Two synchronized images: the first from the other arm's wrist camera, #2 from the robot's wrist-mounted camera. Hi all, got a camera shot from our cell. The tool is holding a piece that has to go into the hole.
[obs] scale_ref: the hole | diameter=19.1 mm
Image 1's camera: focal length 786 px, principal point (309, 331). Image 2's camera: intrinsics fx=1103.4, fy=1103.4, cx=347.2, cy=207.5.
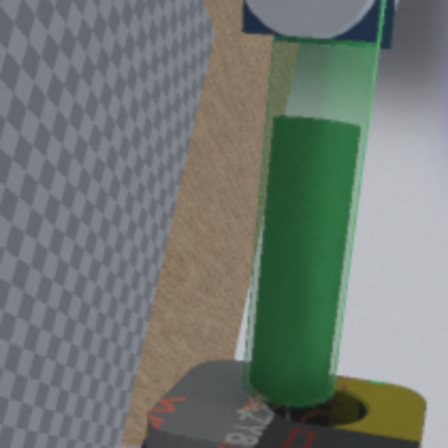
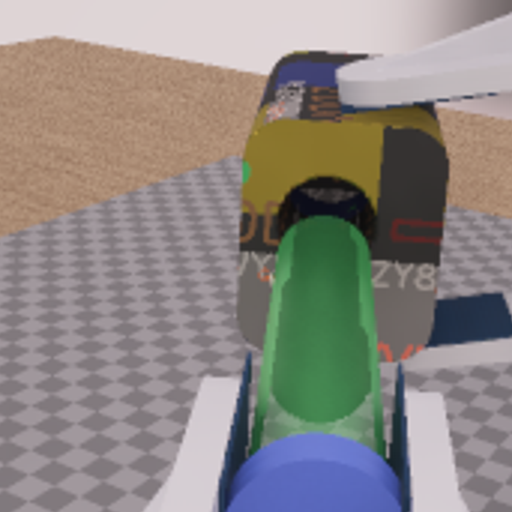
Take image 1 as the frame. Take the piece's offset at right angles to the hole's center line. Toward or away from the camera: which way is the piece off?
Away from the camera

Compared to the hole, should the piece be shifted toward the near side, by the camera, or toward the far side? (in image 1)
Toward the near side, 1.1 mm.

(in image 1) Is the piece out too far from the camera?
Yes

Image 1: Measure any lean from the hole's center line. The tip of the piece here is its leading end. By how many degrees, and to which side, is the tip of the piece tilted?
2° to the left

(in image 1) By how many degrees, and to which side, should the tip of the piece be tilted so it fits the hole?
2° to the right

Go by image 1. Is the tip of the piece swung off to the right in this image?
No.

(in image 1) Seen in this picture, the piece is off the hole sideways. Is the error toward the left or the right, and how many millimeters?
Toward the left, 5.9 mm

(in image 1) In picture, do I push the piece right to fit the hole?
Yes
